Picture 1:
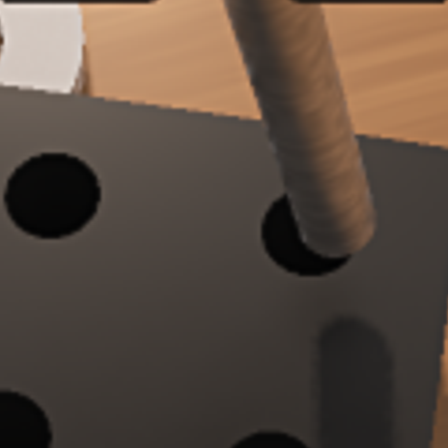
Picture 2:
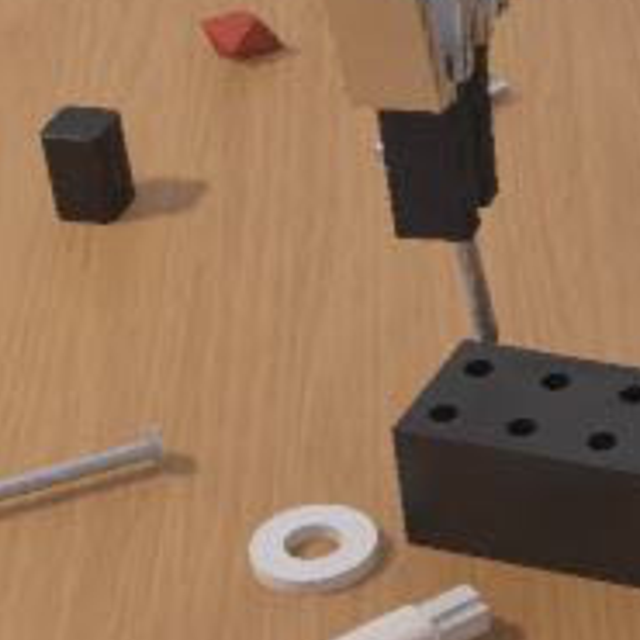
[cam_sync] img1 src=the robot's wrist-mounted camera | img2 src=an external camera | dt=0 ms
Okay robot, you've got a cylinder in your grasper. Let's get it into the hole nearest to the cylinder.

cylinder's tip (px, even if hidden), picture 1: (338, 225)
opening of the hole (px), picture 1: (309, 232)
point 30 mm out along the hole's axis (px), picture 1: (327, 46)
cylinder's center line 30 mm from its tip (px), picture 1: (275, 11)
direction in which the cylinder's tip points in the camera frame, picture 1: [0.18, 0.36, 0.92]
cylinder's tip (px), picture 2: (489, 339)
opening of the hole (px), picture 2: (478, 368)
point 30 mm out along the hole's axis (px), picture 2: (467, 266)
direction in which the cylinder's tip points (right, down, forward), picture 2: [0.09, 0.70, 0.71]
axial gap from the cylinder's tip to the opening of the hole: 7.7 mm
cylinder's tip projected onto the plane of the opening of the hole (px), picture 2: (492, 365)
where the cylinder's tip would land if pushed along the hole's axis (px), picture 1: (333, 265)
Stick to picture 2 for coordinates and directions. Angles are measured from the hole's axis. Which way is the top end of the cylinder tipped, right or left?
It's tipped left.
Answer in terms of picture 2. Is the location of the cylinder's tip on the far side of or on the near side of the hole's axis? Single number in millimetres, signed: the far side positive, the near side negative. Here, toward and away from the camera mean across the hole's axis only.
0.8
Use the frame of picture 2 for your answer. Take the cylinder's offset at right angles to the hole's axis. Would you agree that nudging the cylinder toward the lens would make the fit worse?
No
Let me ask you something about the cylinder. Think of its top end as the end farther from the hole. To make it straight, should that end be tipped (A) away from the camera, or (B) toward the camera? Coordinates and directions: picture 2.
A
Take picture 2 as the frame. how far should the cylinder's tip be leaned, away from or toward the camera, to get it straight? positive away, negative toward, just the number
-9°
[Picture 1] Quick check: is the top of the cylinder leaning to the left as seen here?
Yes.
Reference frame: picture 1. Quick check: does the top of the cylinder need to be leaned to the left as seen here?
No.
